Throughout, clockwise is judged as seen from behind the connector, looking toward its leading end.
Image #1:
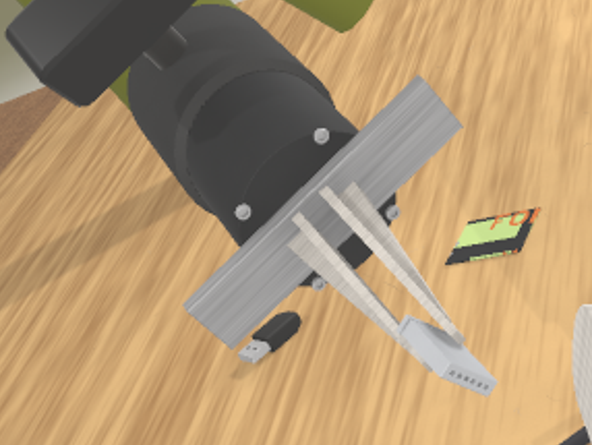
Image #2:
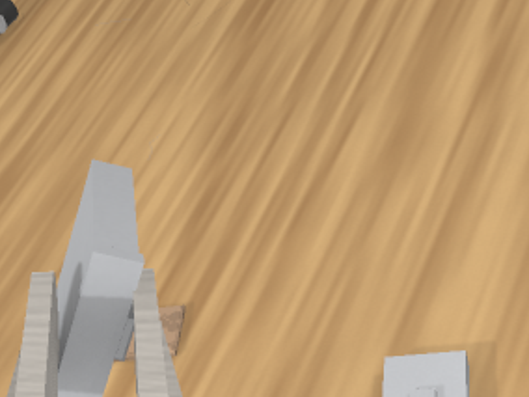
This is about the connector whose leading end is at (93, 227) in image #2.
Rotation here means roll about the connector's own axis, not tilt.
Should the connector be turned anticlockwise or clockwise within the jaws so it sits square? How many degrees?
anticlockwise, 16.7°
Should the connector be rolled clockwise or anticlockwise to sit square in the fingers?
anticlockwise
